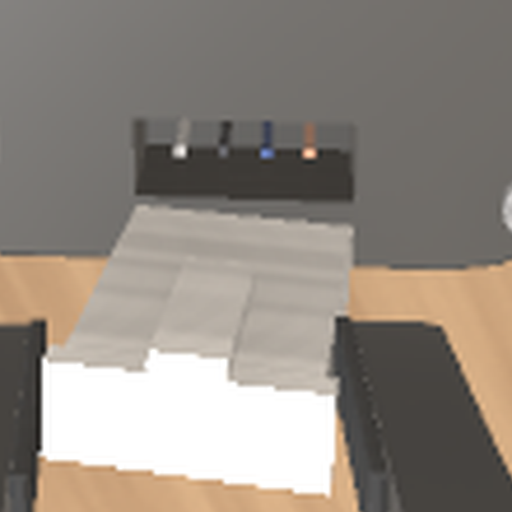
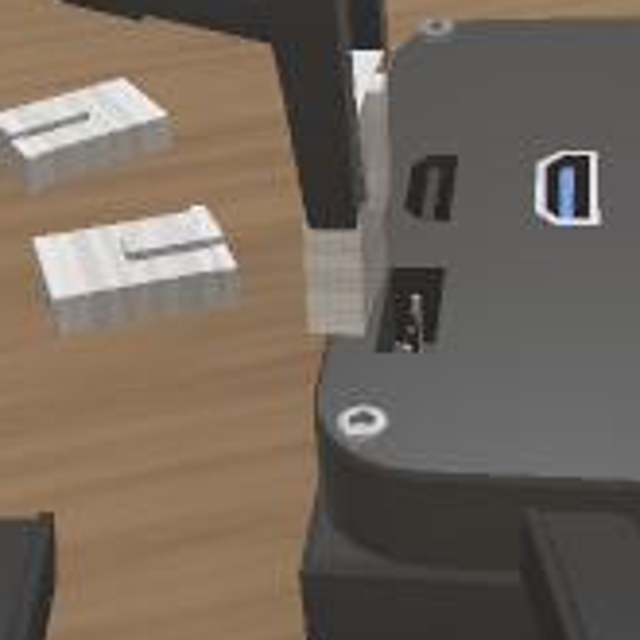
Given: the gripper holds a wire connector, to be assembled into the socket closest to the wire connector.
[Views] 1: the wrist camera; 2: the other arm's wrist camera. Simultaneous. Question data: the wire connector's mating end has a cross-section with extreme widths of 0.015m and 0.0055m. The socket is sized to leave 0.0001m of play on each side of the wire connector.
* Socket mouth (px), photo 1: (244,160)
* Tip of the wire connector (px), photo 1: (242,250)
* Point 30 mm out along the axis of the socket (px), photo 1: (223,384)
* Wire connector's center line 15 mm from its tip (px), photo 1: (209,352)
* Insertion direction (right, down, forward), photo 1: [0.09, -0.27, 0.96]
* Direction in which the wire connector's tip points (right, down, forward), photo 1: [0.19, -0.25, 0.95]
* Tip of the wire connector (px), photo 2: (348,300)
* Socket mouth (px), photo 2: (411,309)
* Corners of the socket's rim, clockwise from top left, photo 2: (390,267), (445,268), (434,354), (374,352)
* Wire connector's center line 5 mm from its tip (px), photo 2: (346,256)
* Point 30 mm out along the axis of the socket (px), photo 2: (395,39)
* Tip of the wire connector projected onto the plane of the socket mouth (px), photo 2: (349,307)
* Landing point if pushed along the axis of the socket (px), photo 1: (243,245)
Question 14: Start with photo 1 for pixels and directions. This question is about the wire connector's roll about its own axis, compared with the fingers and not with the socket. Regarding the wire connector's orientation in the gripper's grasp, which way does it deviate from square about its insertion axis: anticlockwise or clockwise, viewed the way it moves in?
Clockwise
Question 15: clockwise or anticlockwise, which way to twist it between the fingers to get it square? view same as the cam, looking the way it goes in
anticlockwise
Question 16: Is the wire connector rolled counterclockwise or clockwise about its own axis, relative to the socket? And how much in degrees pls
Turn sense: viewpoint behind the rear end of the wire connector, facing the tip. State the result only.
2° clockwise
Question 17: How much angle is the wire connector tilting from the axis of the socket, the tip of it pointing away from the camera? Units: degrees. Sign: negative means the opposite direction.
+1
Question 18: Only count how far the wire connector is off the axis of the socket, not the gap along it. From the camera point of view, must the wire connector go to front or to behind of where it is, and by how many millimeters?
To front, 6.3 mm
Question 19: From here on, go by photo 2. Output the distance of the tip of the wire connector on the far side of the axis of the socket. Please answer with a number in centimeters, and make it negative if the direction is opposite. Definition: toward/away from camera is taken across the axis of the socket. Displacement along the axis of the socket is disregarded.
+0.09
